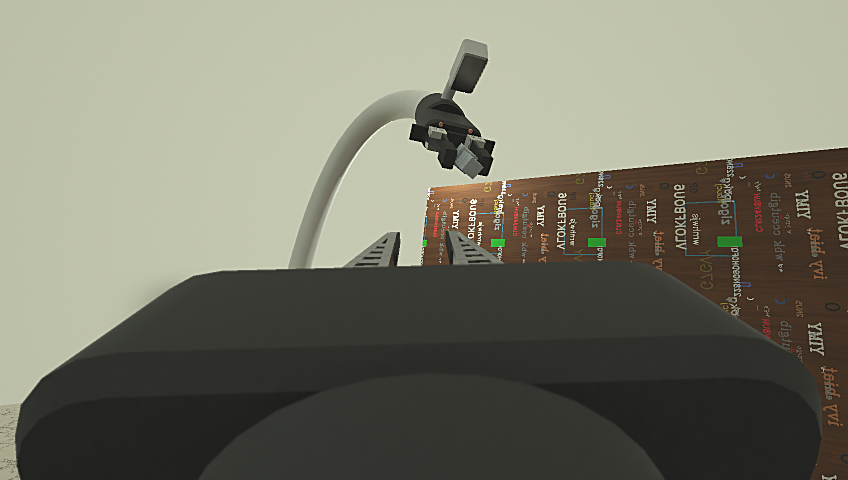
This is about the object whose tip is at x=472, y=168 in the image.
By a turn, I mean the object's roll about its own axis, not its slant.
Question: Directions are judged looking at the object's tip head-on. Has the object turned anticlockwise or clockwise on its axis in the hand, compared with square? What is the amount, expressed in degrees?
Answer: Clockwise, 27°
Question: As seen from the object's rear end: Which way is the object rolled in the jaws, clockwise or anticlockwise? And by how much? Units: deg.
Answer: Anticlockwise, 27°
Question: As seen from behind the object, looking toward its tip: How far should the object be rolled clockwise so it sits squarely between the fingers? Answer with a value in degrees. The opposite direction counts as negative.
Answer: 27
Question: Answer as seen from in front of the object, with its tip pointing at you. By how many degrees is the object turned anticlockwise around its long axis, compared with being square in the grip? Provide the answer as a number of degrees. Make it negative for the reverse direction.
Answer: -27
